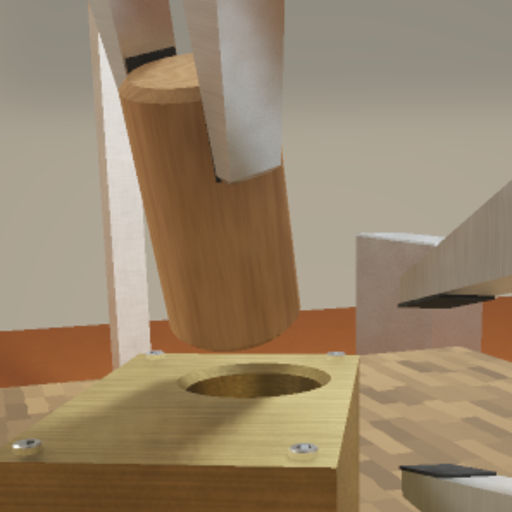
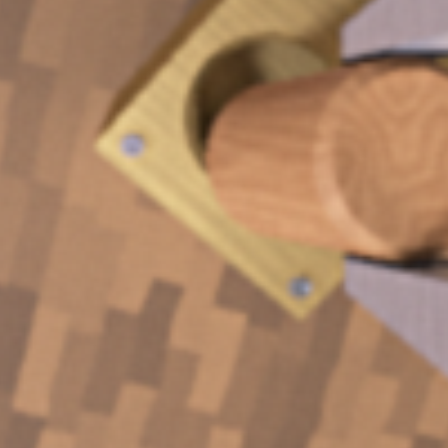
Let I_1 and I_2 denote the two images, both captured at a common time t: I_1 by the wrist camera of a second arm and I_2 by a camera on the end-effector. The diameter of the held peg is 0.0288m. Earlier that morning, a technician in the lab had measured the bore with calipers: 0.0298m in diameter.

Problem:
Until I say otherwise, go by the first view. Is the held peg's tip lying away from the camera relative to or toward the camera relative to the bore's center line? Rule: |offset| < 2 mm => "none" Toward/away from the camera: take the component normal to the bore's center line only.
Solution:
away

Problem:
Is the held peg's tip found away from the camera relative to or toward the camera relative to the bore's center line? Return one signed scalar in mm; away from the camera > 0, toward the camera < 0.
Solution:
+4.3

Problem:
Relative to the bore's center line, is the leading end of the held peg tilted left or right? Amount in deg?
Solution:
6° right

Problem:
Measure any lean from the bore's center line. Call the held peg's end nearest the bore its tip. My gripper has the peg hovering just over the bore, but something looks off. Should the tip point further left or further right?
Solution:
Further left.

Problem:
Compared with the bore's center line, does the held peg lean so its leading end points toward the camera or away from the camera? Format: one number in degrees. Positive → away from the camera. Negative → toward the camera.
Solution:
+21

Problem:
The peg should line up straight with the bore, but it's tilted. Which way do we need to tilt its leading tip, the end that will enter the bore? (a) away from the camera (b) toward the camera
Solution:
b

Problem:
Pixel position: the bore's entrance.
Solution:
(254, 378)

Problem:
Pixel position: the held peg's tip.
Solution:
(236, 321)

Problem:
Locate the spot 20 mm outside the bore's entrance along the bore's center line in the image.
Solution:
(251, 287)

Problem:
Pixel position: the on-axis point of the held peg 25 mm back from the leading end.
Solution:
(218, 215)

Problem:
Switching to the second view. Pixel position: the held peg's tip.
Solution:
(277, 159)

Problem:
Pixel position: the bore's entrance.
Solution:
(269, 117)

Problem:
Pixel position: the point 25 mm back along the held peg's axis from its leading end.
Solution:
(330, 159)

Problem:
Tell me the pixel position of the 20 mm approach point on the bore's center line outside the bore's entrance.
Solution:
(276, 141)

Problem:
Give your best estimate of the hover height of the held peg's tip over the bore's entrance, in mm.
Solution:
12.2

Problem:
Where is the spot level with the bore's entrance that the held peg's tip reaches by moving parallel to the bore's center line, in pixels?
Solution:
(272, 144)

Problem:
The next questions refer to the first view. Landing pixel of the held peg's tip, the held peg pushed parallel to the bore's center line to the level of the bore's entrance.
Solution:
(238, 375)
